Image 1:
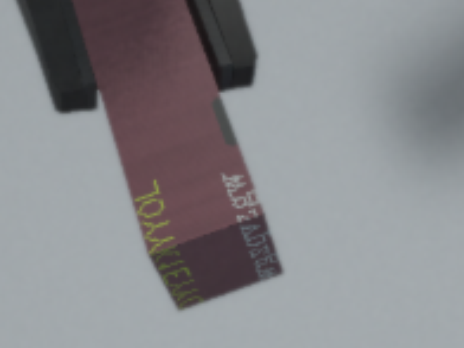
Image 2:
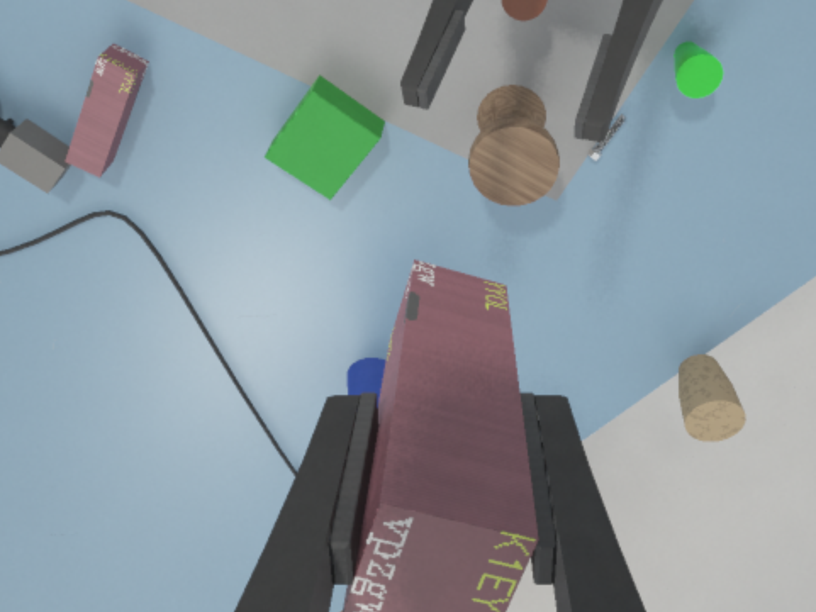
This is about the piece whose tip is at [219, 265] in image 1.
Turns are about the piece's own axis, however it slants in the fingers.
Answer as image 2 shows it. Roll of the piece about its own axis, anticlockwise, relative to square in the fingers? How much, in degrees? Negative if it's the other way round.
-17
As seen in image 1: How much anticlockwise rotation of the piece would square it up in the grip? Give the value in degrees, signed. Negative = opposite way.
-17
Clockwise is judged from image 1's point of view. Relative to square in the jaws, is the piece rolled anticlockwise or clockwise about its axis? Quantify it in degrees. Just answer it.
17 deg anticlockwise
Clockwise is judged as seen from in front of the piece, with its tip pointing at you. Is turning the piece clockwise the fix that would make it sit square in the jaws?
Yes
